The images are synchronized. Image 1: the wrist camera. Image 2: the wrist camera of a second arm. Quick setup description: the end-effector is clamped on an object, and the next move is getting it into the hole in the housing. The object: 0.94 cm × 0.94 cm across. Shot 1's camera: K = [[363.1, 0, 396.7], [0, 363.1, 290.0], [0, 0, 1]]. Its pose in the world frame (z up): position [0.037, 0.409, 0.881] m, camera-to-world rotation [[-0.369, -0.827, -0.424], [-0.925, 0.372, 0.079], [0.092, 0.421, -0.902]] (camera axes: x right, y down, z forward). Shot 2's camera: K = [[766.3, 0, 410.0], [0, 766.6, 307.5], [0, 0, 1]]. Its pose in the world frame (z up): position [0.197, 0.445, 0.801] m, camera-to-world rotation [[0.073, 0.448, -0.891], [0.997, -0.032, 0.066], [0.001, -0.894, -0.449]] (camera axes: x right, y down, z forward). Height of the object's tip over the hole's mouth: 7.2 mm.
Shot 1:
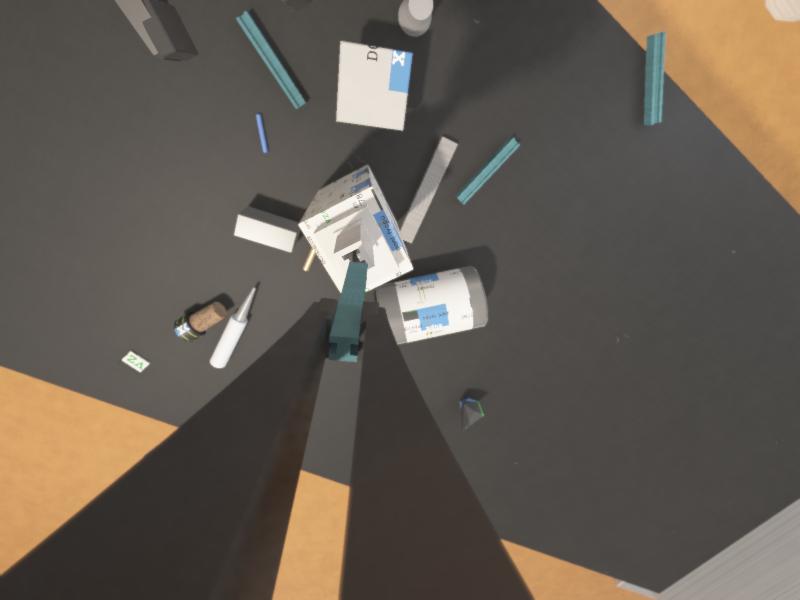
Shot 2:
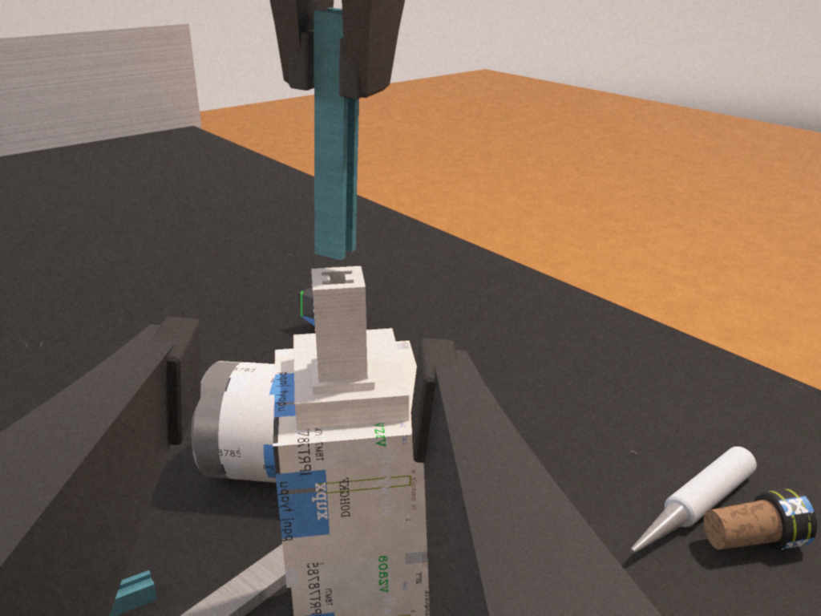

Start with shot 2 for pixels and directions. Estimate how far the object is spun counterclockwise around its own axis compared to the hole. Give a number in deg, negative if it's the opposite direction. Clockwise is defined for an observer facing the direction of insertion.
-32.0
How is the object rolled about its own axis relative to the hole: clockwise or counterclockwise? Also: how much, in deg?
Clockwise, 32.0 degrees
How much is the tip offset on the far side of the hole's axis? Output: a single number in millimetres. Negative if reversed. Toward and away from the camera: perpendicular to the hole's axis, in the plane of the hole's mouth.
3.9
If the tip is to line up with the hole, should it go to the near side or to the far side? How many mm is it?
Near side, 3.9 mm
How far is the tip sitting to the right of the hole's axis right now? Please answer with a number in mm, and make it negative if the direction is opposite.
-0.3
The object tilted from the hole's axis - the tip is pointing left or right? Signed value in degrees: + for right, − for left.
-3.0
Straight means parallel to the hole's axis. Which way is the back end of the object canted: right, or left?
It's canted right.
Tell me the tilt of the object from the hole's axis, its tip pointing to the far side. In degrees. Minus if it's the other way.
2.1
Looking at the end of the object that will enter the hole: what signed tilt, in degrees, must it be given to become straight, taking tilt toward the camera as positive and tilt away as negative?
2.1°
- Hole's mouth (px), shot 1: [354, 260]
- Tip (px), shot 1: [358, 271]
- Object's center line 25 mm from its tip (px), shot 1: [354, 291]
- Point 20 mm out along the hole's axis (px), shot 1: [353, 274]
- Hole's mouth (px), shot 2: [337, 277]
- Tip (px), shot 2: [335, 251]
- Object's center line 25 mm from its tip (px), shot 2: [336, 174]
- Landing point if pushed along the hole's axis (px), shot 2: [336, 272]
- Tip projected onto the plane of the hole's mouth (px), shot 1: [358, 266]
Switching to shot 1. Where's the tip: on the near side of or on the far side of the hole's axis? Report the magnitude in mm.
Far side, 3.3 mm
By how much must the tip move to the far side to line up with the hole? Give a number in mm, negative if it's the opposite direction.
-3.3
